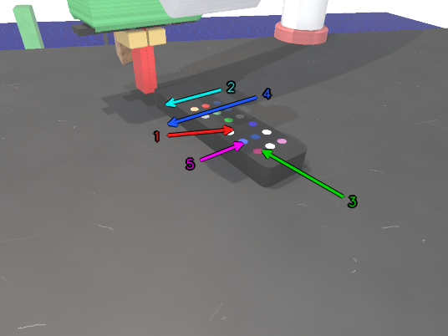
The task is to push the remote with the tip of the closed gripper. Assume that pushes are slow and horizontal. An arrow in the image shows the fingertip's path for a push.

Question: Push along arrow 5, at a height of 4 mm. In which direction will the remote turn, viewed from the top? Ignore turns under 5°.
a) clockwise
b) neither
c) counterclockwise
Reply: c
